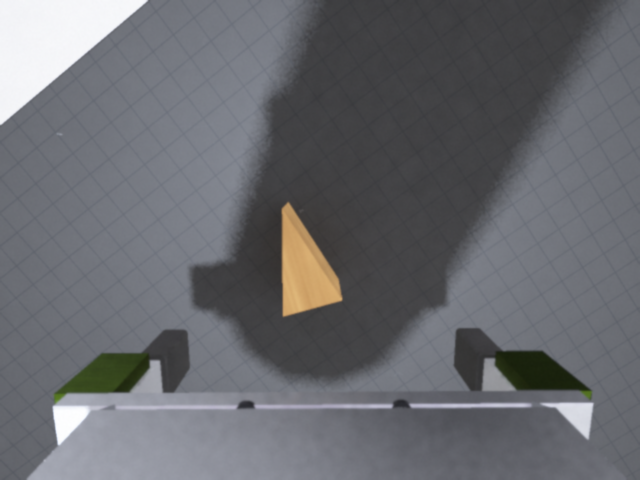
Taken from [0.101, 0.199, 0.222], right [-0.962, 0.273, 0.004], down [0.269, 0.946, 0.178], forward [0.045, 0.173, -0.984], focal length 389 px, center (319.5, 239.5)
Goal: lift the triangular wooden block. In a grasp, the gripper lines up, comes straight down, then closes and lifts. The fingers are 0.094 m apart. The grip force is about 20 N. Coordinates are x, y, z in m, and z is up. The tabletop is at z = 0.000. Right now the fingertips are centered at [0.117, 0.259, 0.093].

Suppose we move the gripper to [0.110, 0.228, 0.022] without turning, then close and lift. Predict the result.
It's held firmly, and lifts cleanly.

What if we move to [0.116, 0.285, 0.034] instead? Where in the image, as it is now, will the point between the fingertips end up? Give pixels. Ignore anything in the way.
[335, 340]

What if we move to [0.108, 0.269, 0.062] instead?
[345, 330]

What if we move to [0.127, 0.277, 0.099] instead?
[307, 409]

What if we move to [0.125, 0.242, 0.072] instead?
[290, 290]

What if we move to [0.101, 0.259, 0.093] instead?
[364, 337]

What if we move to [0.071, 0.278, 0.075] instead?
[443, 340]

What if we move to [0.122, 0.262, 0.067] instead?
[310, 329]
